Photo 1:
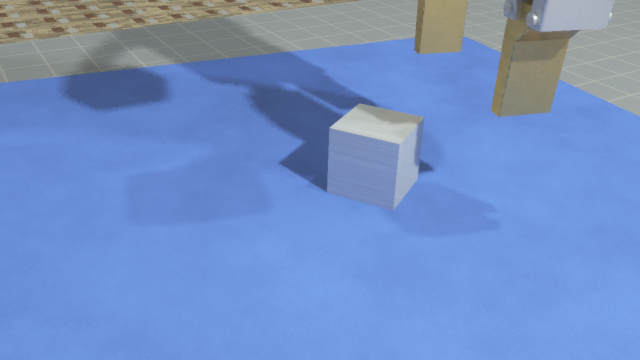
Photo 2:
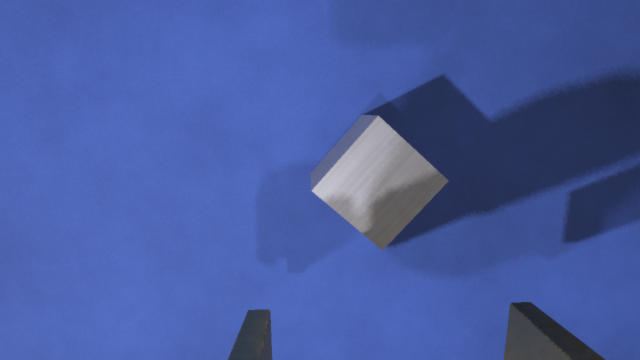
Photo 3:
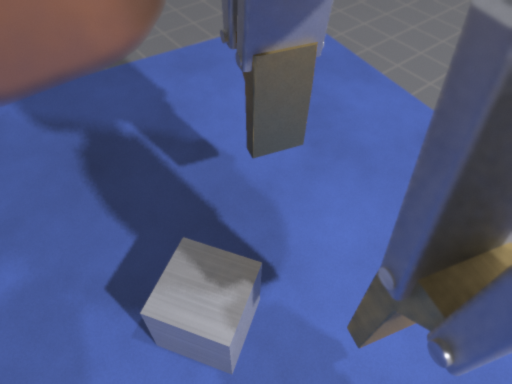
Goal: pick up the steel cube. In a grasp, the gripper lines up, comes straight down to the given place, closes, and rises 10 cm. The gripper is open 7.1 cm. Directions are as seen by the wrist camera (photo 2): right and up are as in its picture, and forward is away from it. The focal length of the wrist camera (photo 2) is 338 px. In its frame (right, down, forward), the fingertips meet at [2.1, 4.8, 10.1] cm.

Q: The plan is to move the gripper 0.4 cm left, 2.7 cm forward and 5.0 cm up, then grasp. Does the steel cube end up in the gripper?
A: Yes
